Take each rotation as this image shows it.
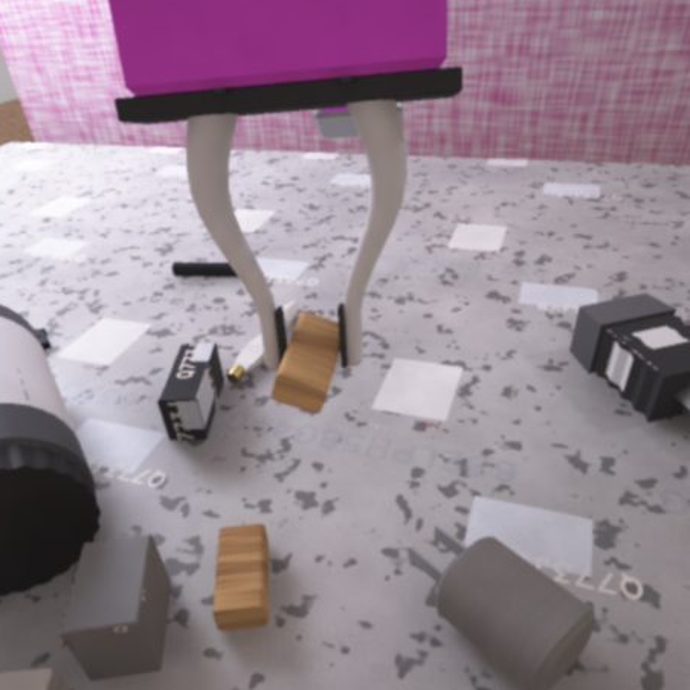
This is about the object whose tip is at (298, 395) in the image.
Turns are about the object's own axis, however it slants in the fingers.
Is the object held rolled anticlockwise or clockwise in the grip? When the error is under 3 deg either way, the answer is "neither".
Clockwise

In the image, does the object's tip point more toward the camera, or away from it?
Toward
